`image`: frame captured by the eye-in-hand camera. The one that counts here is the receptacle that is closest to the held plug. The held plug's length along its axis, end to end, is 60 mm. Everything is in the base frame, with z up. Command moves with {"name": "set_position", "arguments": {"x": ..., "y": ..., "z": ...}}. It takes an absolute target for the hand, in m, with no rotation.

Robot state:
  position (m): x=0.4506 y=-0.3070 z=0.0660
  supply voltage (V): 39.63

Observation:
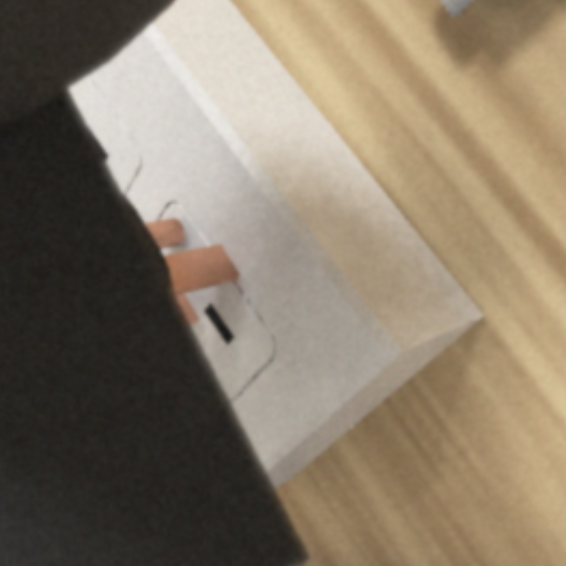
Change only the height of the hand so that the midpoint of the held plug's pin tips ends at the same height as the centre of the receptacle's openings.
{"name": "set_position", "arguments": {"x": 0.4506, "y": -0.3070, "z": 0.0652}}
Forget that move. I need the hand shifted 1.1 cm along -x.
{"name": "set_position", "arguments": {"x": 0.4396, "y": -0.3070, "z": 0.0660}}
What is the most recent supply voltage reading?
39.63 V
